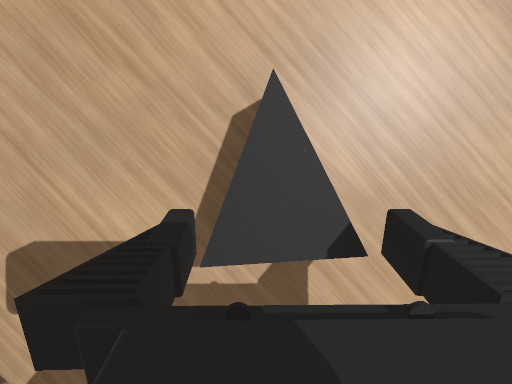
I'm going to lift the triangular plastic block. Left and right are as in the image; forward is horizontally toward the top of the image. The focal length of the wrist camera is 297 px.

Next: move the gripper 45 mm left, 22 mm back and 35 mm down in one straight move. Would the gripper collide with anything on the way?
Yes.

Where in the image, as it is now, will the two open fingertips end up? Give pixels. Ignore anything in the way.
[117, 264] and [260, 263]

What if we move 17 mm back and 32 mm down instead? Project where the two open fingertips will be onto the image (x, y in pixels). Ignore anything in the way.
[208, 253] and [352, 253]

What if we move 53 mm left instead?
[50, 233] and [241, 232]

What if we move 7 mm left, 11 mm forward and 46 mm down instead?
[199, 194] and [332, 194]

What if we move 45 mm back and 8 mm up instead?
[193, 364] and [390, 362]
